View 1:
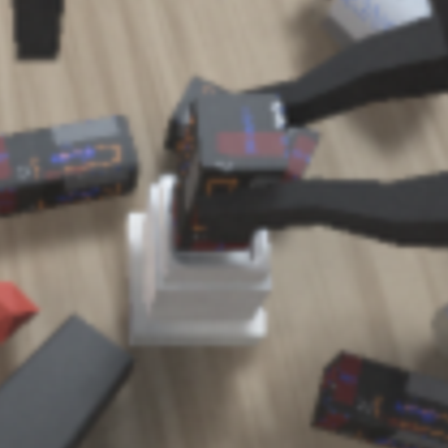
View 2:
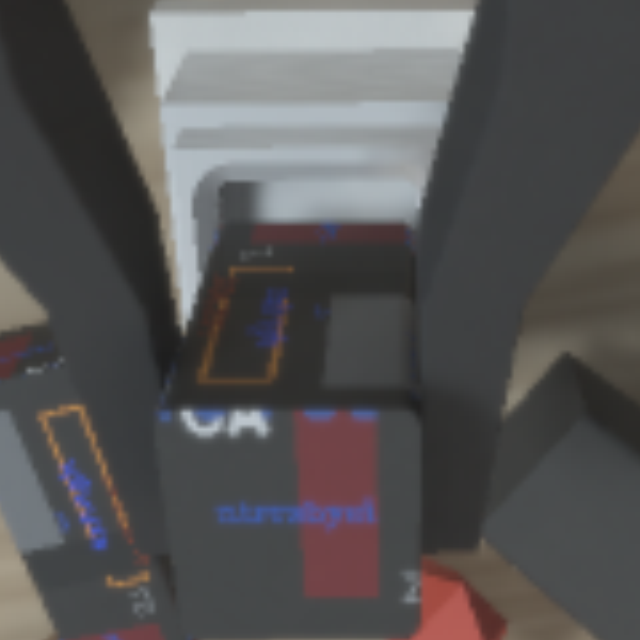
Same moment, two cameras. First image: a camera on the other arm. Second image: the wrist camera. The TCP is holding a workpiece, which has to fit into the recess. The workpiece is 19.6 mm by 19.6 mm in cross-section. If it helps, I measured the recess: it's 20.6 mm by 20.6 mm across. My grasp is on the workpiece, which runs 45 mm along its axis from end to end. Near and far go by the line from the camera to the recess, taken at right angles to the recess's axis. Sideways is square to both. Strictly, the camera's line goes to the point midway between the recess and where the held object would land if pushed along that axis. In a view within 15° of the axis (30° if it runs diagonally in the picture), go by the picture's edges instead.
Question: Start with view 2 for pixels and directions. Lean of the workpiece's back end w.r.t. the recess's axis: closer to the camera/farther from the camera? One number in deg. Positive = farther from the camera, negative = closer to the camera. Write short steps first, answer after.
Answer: Leading end at [318, 323]
30 mm back along its center line: [303, 449]
If it were straight, that would be at [308, 450]
The difference has a component of 0.1 px closer to the camera
At about 11.11 px/mm, that's 0.1 / 11.11 = 0.0 mm
Its back end leans asin(0.0 / 30) = 0° that way
Final answer: 0
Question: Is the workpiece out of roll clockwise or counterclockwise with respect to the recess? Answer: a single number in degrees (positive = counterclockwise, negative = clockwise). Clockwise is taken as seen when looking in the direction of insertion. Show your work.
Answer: Across its leading end, its midline runs from [223, 324] to [413, 322]
Matched to the recess, that would run from [223, 324] to [413, 322]
So it's rolled about 0°
Final answer: 0
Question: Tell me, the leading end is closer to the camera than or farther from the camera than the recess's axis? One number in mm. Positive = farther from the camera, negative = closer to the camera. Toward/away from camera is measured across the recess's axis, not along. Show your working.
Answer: View 2: leading end at [318, 323], recess at [320, 294]
View 1: leading end at [209, 218], recess at [215, 223]
Let g be the gap along the axis, d the offset away from view 2's camera, and s the offset to the right in view 2
s ≈ 0.1 mm
In view 2 it looks 2.8 mm out along the axis: 0.32 g + 0.95 d = 2.8
In view 1 it looks 0.7 mm out along the axis: 0.45 g - 0.24 d - 0.86 s = 0.7
Solving: g = 2.8 mm, d = 2.0 mm
Final answer: 2.0
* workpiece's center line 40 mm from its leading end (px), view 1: [237, 140]
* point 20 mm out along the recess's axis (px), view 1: [229, 189]
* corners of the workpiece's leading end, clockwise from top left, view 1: [170, 185], [243, 186], [249, 252], [174, 252]
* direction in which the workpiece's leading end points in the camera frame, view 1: [-0.01, 0.38, 0.93]
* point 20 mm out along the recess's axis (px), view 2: [314, 369]
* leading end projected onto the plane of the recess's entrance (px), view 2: [319, 313]
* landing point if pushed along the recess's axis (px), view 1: [208, 222]
